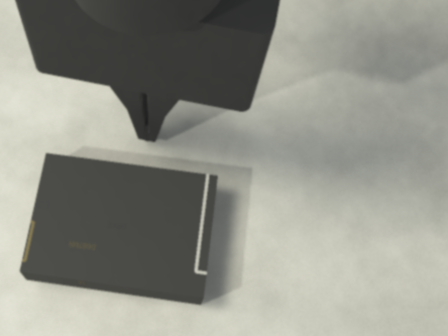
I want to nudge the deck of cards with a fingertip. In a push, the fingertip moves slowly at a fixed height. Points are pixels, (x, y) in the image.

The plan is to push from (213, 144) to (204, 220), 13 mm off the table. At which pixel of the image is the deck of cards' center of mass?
(122, 227)

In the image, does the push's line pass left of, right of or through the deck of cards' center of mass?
Right of it

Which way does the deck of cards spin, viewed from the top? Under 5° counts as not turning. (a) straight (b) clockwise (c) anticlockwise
b
